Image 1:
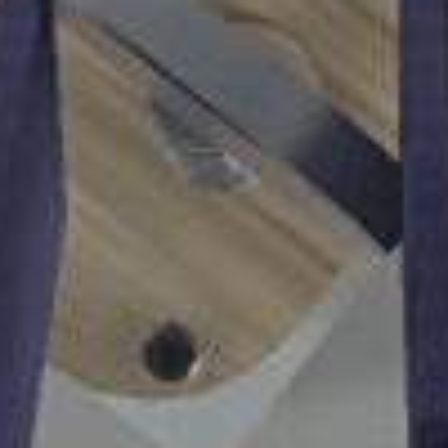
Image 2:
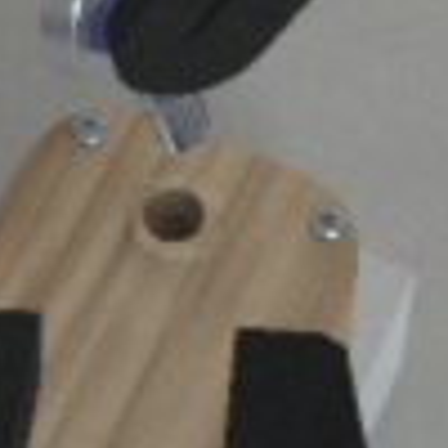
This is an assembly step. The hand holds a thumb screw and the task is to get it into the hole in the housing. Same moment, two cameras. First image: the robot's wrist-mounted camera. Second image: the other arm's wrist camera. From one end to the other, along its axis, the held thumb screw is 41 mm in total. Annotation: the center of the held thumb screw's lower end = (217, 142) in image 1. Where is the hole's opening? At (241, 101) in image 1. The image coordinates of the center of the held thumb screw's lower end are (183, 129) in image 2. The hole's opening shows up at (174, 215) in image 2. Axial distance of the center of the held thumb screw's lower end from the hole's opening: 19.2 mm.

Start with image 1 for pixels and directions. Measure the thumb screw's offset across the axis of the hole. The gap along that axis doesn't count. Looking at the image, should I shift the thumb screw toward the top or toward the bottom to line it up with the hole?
Shift it toward the top of the image.
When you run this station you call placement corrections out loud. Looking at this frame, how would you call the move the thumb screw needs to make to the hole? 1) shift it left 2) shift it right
2
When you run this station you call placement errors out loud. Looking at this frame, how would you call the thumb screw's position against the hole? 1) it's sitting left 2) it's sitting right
1
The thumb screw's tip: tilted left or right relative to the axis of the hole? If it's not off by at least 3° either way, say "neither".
neither
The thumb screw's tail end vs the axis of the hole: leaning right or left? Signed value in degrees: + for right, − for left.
1
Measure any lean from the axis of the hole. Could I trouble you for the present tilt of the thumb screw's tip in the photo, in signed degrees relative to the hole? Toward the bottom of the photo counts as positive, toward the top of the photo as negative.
+11°
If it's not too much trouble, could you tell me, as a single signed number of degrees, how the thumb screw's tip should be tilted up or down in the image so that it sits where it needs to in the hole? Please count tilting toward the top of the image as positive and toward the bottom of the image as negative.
+11°
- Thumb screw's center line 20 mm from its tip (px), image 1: (208, 102)
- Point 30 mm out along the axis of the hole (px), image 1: (220, 140)
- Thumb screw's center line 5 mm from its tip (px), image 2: (174, 105)
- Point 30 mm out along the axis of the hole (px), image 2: (171, 70)
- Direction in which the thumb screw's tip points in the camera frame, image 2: [0.13, 0.49, 0.86]
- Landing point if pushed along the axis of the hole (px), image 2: (184, 218)
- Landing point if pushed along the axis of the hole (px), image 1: (231, 116)
